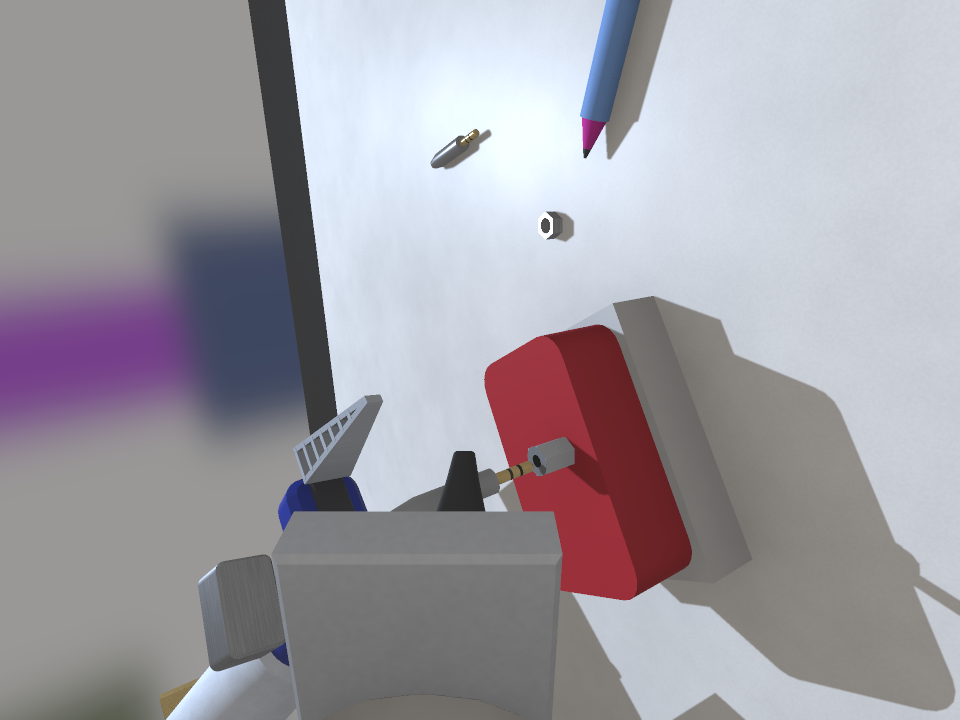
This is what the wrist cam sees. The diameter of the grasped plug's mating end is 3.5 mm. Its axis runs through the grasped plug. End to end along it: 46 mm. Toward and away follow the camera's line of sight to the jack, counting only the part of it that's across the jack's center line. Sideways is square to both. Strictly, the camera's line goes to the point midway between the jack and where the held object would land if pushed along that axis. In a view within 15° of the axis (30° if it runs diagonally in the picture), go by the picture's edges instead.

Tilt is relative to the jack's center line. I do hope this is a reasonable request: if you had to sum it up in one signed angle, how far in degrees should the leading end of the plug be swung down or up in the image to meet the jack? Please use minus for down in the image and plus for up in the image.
-2°
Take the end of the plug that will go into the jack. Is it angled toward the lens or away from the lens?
Toward the lens
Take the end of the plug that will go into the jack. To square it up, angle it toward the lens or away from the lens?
Away from the lens
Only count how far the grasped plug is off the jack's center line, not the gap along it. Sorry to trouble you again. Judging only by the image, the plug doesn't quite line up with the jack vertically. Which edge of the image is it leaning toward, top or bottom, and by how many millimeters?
Bottom, 1 mm
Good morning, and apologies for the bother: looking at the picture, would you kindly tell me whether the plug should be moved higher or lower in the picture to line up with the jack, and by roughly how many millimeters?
Higher, by 1 mm
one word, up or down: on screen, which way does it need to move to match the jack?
up
